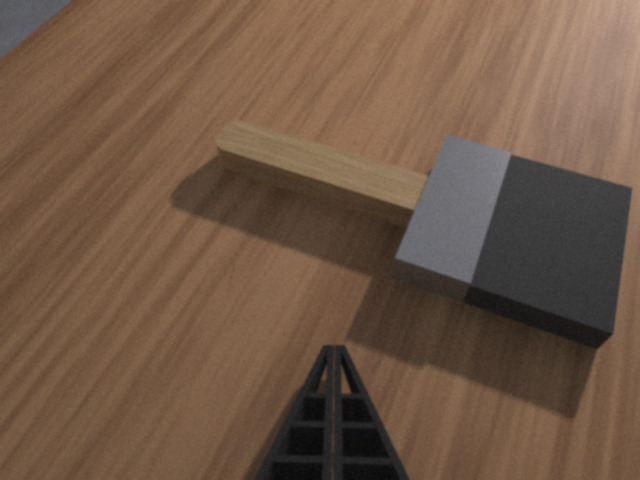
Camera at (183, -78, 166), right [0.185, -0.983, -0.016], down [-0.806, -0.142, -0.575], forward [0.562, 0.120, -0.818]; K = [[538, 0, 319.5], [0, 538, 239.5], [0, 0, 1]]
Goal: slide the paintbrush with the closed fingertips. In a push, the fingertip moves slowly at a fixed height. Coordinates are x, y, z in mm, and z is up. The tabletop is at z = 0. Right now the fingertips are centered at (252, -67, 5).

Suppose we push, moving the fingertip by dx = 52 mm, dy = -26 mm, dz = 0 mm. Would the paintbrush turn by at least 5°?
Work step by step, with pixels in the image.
The push goes from (334, 350) to (428, 232).
In the image, it goes mostly up.
The center of mass is at (447, 210).
The push's line passes through the center of mass.
Pushing up, through the center of mass, slides it with almost no turn.
Answer: No.
